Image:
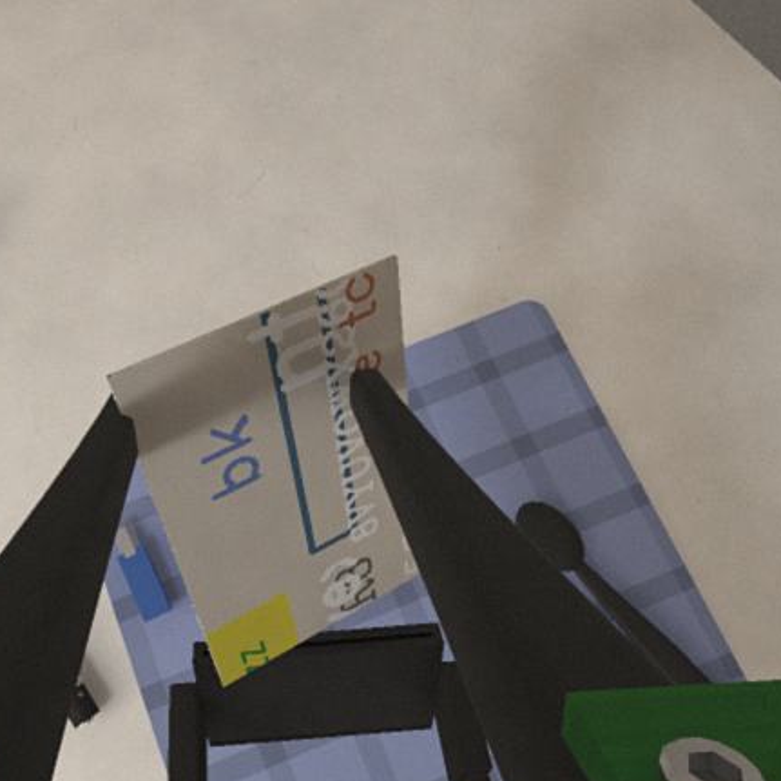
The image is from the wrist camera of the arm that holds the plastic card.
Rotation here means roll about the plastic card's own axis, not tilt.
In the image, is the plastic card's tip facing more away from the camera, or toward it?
away
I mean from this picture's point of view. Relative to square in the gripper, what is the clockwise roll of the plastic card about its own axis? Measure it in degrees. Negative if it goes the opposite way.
-25
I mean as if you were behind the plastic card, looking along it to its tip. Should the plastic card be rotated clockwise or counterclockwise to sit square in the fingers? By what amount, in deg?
clockwise, 25°
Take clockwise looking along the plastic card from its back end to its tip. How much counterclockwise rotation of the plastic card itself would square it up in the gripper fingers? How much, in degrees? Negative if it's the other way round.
-25
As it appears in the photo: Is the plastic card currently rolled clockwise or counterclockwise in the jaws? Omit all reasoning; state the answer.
counterclockwise
